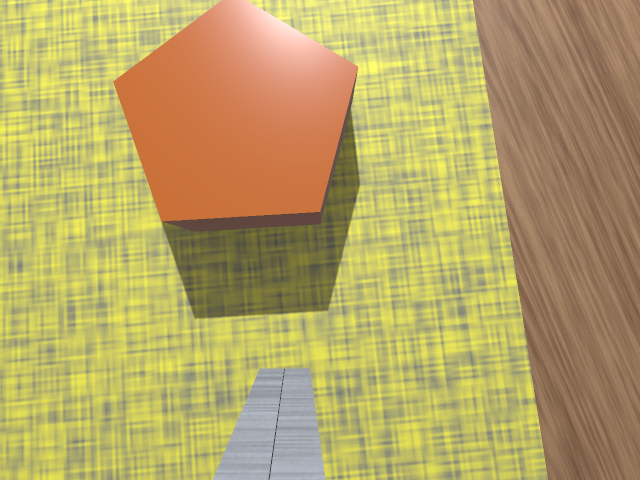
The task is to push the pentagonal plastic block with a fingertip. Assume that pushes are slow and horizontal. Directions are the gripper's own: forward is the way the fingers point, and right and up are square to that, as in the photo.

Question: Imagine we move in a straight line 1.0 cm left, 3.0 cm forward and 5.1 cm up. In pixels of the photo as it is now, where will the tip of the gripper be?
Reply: (252, 177)

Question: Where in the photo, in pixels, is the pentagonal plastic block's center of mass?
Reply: (246, 130)

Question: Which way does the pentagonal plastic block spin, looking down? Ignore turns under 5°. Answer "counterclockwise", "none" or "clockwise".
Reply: none

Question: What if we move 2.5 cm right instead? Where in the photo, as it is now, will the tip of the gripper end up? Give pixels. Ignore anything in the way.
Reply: (376, 387)

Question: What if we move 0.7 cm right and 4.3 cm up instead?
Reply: (306, 246)
